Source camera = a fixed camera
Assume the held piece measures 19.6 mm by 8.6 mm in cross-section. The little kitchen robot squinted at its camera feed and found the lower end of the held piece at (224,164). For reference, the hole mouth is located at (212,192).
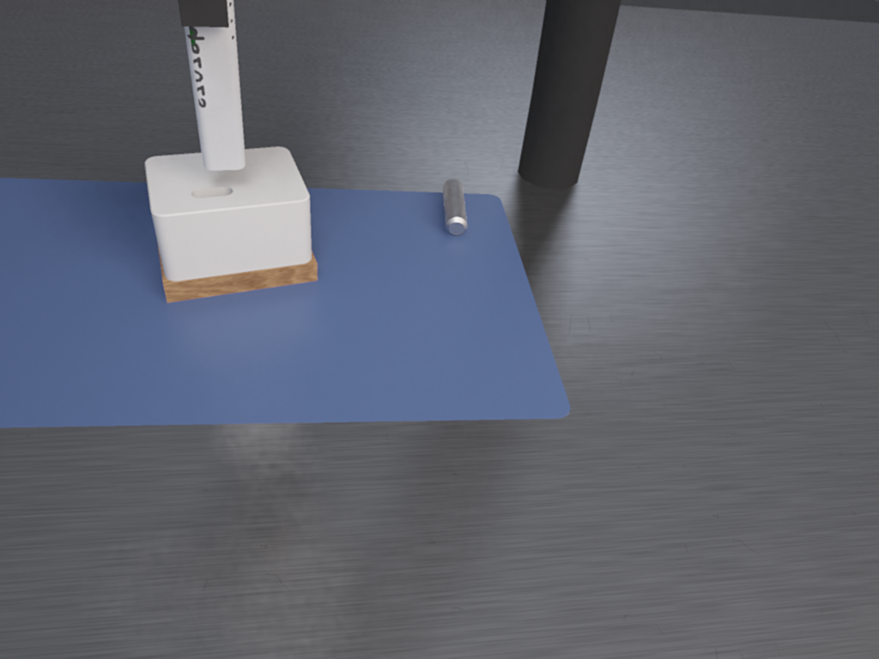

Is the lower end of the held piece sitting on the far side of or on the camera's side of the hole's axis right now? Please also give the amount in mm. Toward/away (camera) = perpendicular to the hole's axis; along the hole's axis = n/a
0.6 mm to the far side

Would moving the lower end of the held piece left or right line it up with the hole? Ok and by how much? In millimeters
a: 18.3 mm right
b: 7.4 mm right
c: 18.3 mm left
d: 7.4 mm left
d

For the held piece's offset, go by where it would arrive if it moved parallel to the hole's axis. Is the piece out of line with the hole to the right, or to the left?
right

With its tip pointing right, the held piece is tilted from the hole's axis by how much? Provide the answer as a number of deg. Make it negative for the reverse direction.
-1

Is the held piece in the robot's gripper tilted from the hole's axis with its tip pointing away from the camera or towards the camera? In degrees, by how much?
12° away

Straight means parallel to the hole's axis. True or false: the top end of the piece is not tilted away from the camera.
True

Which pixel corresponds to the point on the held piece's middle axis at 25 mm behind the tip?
(219,120)

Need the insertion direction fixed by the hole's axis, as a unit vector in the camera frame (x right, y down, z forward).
[-0.10, 0.75, 0.66]

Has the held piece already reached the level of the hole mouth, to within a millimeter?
no

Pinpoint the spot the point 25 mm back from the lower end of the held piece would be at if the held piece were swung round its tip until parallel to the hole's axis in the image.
(218,114)

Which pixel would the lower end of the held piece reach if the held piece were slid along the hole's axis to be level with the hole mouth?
(227,190)
